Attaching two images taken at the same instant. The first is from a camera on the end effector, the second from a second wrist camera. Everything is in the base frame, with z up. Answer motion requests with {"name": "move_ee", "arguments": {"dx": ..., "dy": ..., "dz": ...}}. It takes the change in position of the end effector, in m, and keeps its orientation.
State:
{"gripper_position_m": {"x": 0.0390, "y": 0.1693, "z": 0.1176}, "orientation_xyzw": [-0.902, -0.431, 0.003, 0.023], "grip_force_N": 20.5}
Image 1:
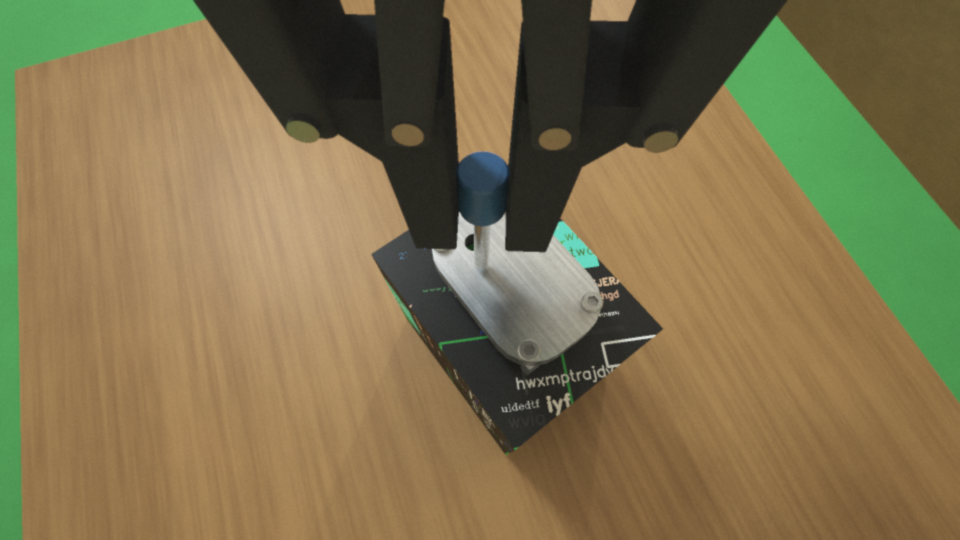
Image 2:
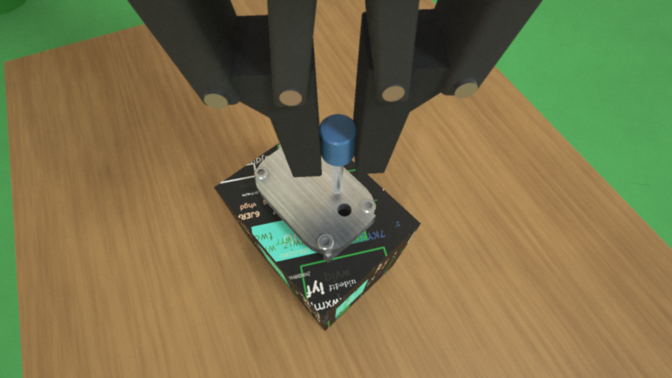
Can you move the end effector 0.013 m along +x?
{"name": "move_ee", "arguments": {"dx": 0.0130, "dy": 0.0000, "dz": 0.0000}}
